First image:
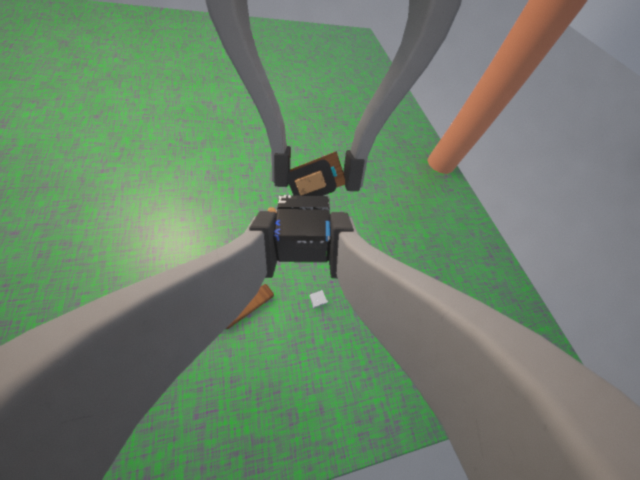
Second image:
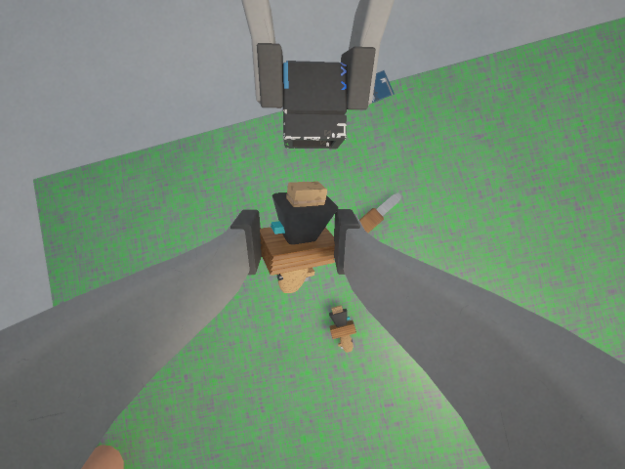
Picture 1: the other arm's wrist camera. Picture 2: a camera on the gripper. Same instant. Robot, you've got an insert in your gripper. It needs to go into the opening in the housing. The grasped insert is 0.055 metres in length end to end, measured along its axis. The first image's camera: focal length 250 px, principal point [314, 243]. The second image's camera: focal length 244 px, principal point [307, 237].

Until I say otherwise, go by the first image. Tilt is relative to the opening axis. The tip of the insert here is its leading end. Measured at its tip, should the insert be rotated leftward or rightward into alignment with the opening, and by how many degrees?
Rightward, 8°
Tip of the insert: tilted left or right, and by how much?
Left by 8°
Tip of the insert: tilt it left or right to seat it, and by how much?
Right by 8°
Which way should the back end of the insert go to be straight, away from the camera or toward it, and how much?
Toward the camera, 27 degrees.
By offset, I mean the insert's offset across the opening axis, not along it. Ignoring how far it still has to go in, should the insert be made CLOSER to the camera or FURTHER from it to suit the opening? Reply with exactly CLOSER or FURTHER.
FURTHER
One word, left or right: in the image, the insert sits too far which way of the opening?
right
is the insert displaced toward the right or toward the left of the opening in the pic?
toward the right
